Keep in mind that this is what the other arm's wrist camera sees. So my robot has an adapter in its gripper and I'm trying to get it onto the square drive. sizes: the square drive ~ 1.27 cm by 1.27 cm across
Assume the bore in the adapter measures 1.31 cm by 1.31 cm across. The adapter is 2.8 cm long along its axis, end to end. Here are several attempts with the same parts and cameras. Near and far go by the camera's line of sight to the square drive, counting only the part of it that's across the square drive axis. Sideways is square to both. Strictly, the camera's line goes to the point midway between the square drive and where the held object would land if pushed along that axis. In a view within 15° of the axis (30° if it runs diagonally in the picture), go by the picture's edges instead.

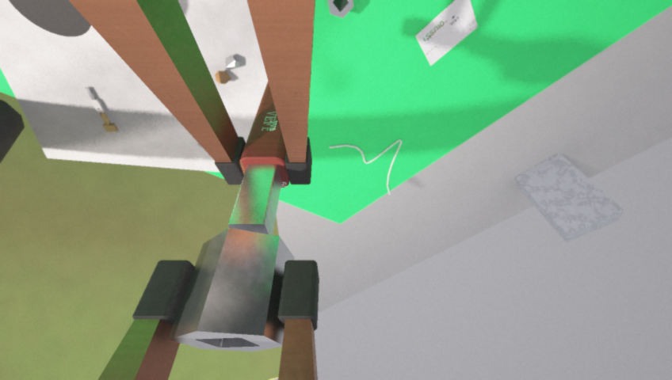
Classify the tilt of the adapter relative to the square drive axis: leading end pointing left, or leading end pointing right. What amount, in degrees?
0°
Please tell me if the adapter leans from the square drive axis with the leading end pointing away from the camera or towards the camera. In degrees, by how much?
0°
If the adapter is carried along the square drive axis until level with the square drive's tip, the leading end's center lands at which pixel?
[254, 233]
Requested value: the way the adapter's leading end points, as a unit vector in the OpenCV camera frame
[0.00, -0.77, 0.64]
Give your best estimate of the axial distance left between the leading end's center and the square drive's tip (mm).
6.5 mm

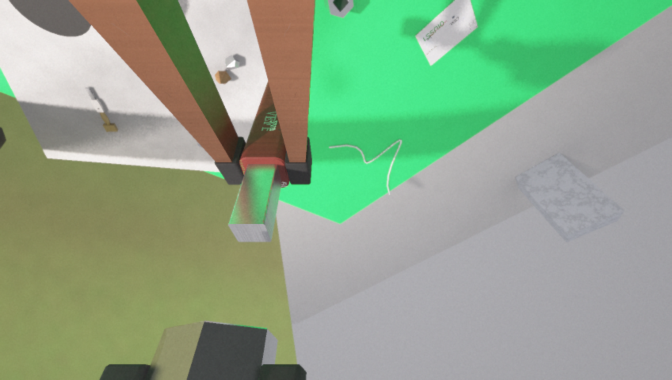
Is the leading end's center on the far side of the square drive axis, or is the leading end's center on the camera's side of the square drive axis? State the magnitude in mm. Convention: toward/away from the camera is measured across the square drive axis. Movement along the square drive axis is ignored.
0.0 mm
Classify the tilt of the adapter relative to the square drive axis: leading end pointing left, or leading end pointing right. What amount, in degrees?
0°
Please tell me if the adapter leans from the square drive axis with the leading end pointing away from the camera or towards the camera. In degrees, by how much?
0°
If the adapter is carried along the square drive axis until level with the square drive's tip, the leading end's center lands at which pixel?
[250, 233]
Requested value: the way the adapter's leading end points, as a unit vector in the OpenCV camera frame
[0.00, -0.77, 0.64]
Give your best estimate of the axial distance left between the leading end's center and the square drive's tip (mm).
32.2 mm

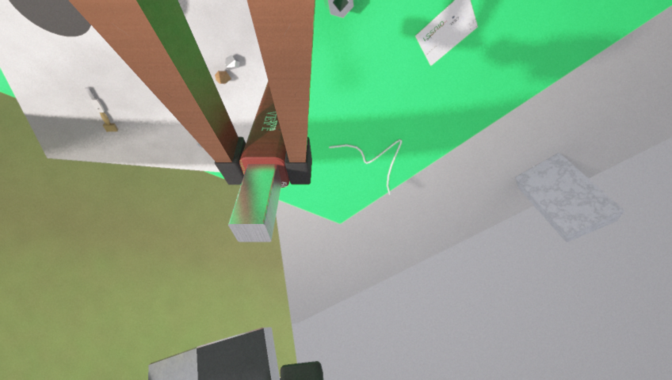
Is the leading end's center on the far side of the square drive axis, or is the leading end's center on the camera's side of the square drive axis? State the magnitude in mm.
camera's side, 0.8 mm
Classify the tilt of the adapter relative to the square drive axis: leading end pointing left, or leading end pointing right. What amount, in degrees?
left, 20°
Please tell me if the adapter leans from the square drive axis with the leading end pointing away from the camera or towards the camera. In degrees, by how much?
towards, 6°
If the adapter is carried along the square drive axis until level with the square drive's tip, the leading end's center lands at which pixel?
[247, 231]
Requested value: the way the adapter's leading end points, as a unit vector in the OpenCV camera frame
[-0.28, -0.86, 0.43]
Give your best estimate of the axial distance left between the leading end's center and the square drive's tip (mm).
34.5 mm

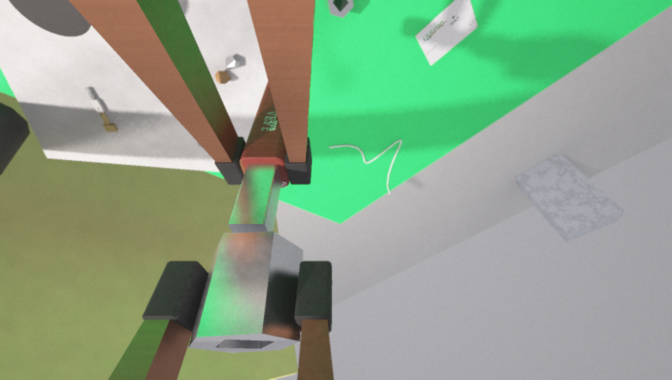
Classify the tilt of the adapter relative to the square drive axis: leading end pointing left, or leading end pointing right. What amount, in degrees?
left, 3°
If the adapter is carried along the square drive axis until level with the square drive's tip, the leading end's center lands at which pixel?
[262, 233]
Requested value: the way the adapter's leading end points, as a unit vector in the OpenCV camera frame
[-0.05, -0.77, 0.63]
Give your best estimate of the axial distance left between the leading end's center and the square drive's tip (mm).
6.8 mm

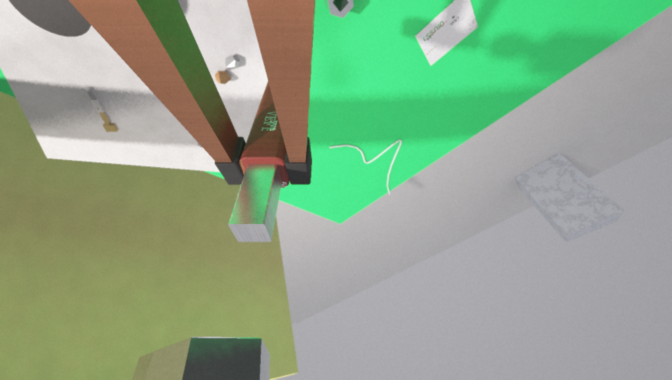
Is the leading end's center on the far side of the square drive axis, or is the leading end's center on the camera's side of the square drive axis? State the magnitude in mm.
camera's side, 4.2 mm
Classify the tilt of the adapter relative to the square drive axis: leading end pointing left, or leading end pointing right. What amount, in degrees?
left, 7°
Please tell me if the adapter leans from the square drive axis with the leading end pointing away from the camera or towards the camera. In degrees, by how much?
away, 8°
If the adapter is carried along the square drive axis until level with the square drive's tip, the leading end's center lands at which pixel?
[246, 226]
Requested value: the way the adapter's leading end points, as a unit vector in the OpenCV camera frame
[-0.16, -0.70, 0.70]
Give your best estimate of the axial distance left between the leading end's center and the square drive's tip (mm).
37.7 mm

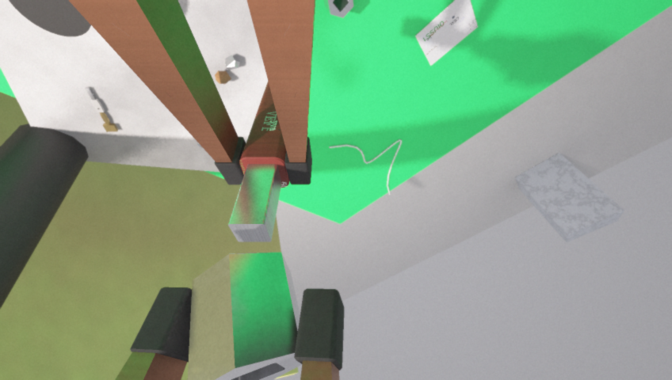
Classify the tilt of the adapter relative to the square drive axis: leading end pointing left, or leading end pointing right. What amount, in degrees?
left, 16°
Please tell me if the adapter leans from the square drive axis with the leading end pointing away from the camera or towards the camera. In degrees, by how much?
away, 8°
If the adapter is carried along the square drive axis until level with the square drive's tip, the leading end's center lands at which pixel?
[255, 233]
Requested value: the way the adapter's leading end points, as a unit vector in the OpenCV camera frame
[-0.31, -0.71, 0.63]
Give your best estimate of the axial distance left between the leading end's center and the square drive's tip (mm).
15.3 mm

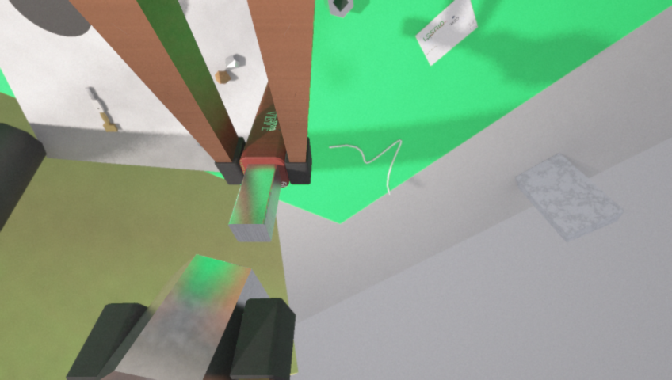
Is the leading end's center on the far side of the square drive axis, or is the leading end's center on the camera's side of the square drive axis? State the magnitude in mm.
camera's side, 0.8 mm
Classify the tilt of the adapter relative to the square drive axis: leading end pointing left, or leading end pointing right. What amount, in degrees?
right, 11°
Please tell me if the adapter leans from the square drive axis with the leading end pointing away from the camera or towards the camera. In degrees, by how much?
away, 13°
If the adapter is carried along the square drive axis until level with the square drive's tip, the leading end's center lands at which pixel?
[239, 230]
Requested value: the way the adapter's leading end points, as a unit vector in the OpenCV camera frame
[0.09, -0.56, 0.82]
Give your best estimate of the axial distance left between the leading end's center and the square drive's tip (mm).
20.2 mm

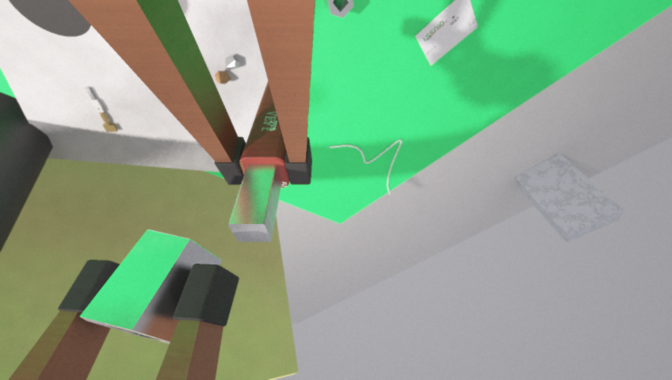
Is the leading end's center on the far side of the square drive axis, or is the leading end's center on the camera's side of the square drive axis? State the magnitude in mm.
far side, 19.0 mm
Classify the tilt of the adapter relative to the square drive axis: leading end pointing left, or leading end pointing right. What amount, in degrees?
right, 10°
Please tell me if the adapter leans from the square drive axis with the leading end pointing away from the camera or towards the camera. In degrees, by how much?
towards, 5°
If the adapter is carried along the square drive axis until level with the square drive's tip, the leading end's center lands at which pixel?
[187, 243]
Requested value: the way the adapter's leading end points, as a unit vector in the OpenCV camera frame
[0.20, -0.75, 0.63]
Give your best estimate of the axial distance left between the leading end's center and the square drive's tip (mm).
3.1 mm
